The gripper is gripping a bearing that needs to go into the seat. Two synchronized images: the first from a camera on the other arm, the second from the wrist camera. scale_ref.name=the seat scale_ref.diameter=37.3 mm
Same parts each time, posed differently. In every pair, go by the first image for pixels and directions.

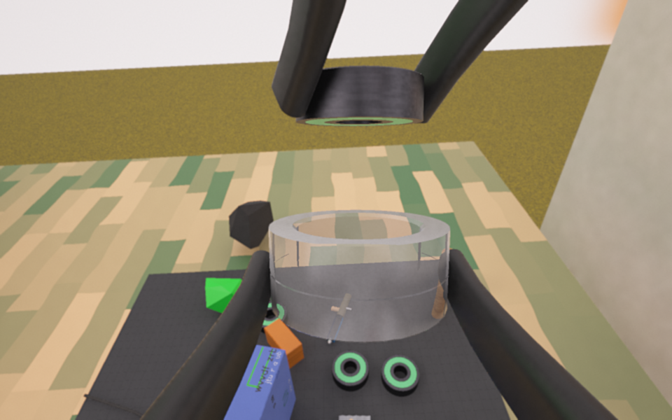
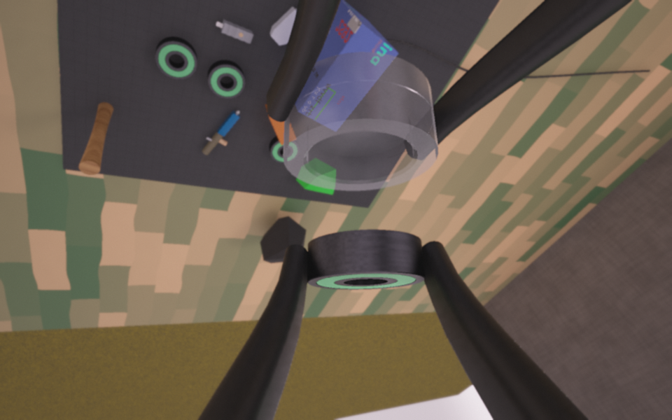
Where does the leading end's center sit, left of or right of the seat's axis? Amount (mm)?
0.0 mm

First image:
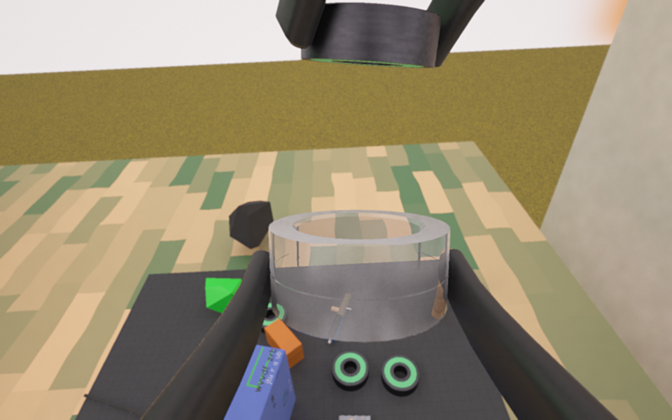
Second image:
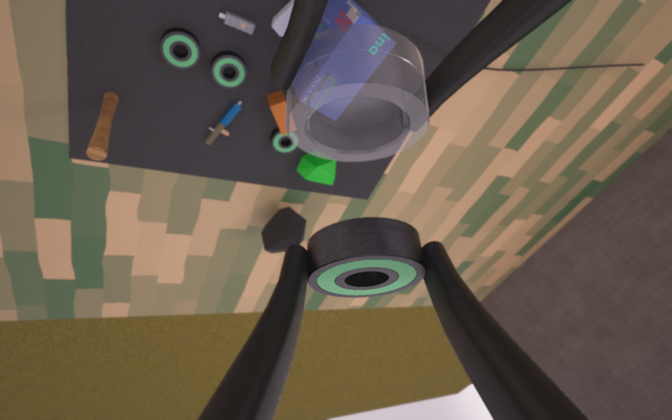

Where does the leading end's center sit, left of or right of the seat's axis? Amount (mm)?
right, 2.2 mm

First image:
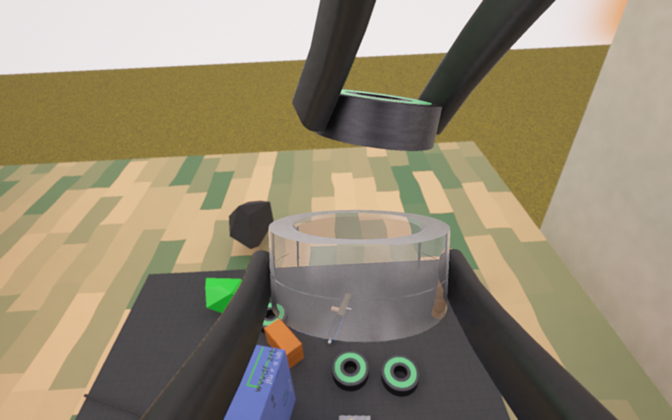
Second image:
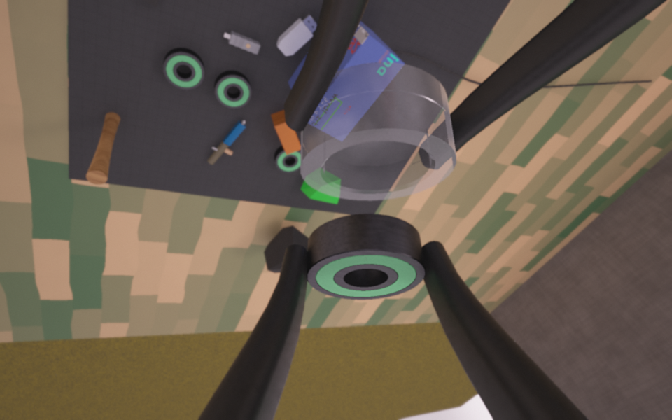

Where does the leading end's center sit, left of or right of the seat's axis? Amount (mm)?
right, 4.1 mm

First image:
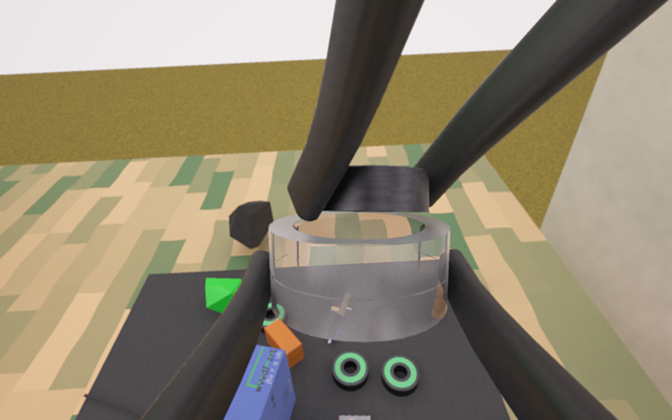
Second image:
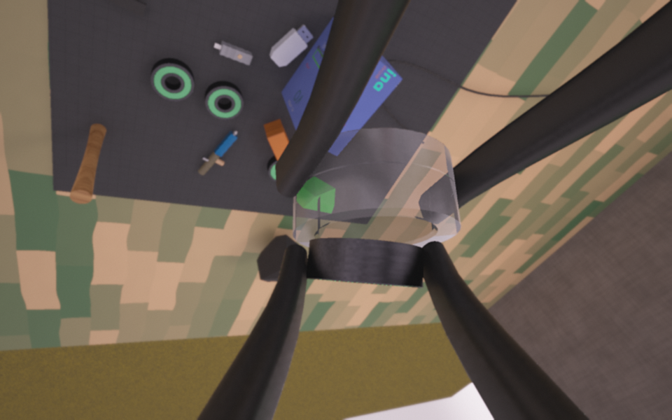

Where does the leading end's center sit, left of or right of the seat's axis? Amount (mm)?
right, 2.8 mm
